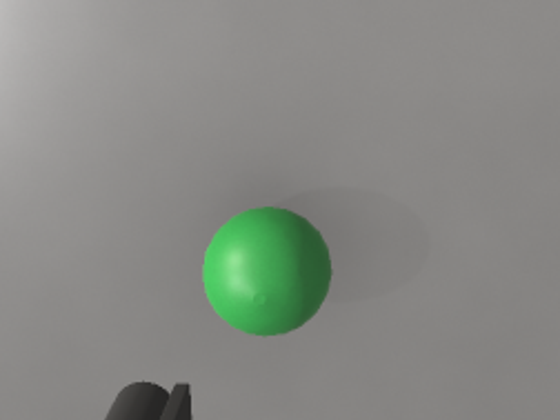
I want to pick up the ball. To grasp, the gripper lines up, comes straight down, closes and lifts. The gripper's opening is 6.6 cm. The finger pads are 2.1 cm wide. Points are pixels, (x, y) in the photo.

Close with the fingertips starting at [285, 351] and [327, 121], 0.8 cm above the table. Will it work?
Yes
